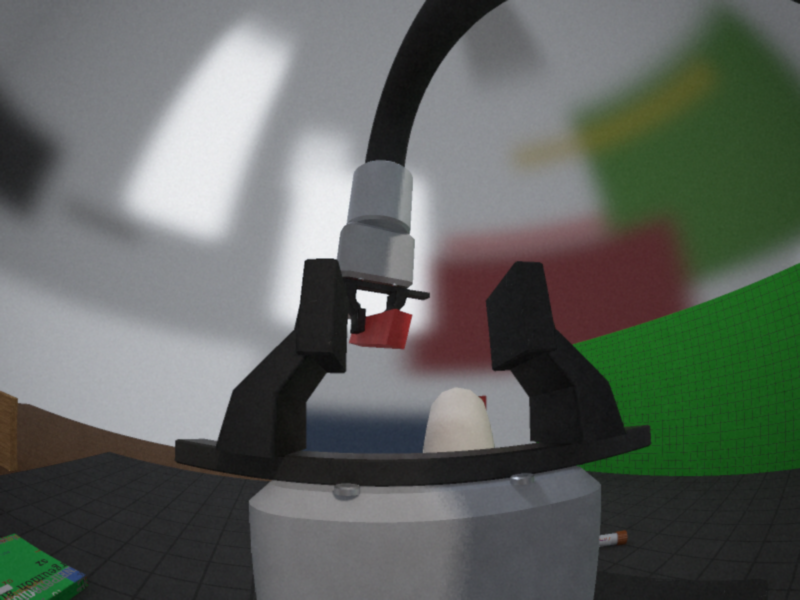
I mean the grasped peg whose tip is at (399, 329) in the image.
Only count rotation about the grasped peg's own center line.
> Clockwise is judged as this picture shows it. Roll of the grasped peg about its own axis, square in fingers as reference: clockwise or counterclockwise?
clockwise

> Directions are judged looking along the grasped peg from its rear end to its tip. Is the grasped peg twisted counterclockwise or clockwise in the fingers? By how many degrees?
counterclockwise, 9 degrees
